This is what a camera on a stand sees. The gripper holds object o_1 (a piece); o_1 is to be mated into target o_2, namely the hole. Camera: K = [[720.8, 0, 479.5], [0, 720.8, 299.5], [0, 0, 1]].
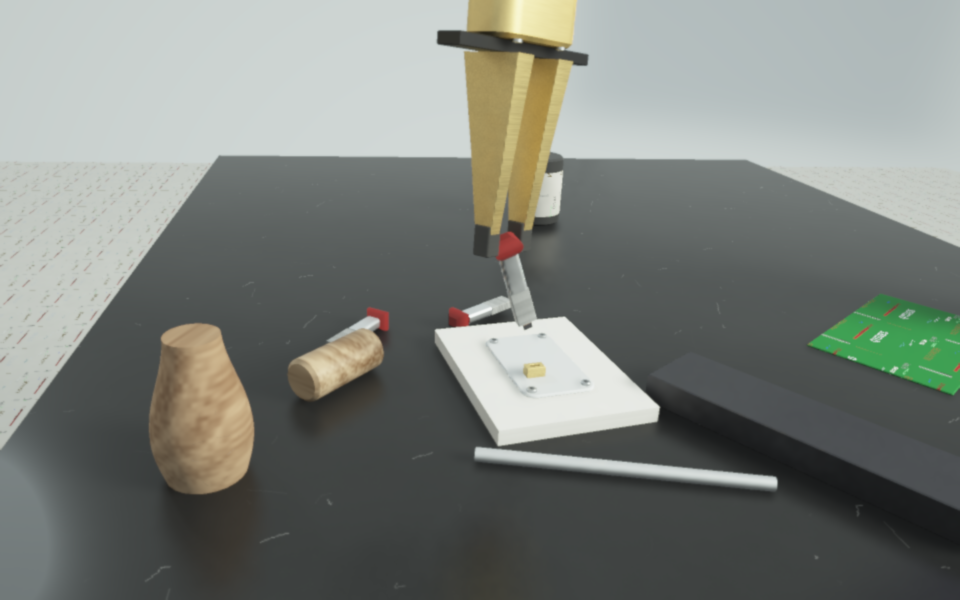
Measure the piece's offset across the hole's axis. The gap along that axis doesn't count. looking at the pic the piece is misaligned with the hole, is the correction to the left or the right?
to the right

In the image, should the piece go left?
No

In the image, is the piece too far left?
Yes

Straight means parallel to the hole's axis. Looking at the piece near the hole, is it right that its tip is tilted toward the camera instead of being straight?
No

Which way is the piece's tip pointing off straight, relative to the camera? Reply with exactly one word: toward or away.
away

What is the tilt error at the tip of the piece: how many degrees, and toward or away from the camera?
13.2° away from the camera

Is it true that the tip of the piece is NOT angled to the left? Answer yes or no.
yes

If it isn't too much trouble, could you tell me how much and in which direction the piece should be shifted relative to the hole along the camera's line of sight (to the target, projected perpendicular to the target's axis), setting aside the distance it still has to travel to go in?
1.9 mm away from the camera

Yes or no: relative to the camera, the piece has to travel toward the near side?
No

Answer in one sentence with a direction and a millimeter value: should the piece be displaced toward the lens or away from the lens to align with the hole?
It should be displaced 1.9 mm away from the lens.
